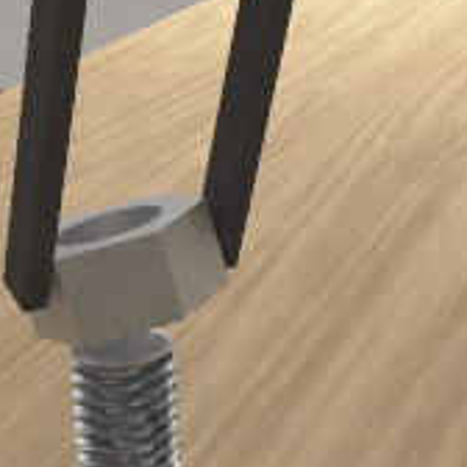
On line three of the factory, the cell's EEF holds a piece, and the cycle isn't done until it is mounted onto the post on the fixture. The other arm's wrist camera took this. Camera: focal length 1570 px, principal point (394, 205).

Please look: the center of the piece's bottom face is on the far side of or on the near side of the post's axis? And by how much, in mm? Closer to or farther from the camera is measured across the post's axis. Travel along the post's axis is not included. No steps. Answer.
far side, 1 mm
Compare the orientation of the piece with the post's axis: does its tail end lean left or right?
left
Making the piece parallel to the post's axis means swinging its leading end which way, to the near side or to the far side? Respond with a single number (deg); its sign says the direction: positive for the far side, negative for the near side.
+4
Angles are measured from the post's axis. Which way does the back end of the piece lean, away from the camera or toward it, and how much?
Away from the camera, 4 degrees.
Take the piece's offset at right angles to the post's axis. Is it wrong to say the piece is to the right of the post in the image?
No
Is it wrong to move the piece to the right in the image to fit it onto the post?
Yes
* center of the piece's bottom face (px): (133, 310)
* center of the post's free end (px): (121, 341)
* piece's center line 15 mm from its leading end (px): (111, 235)
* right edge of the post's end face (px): (170, 338)
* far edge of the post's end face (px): (120, 324)
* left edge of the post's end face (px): (72, 345)
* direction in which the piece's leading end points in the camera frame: [0.24, 0.94, 0.25]
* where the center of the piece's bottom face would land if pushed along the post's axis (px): (135, 338)
